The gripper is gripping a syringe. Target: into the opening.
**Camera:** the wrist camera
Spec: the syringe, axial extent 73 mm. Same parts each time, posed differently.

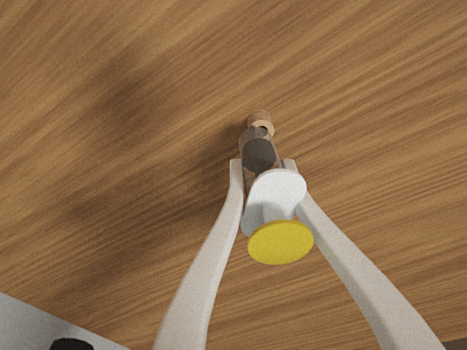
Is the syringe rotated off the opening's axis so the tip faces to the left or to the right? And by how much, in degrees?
2° left
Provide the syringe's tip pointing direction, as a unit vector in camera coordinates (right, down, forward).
[-0.04, -0.60, 0.80]

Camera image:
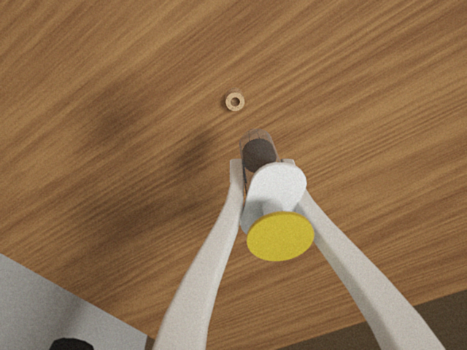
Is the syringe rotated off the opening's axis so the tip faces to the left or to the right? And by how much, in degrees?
0°
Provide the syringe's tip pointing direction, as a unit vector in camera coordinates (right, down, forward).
[-0.03, -0.55, 0.83]
